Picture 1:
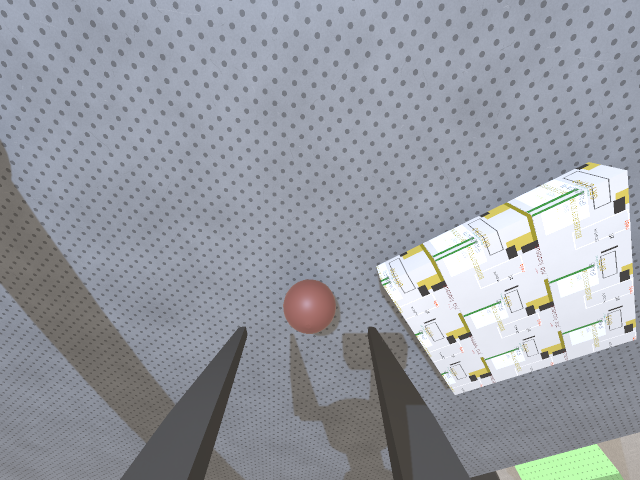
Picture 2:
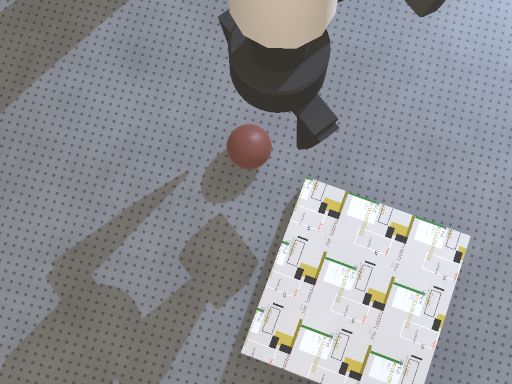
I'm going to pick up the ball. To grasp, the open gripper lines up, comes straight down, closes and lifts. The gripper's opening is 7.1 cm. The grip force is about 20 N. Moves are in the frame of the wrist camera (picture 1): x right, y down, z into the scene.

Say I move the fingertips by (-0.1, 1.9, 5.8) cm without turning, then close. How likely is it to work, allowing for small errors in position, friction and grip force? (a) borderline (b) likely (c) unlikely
c
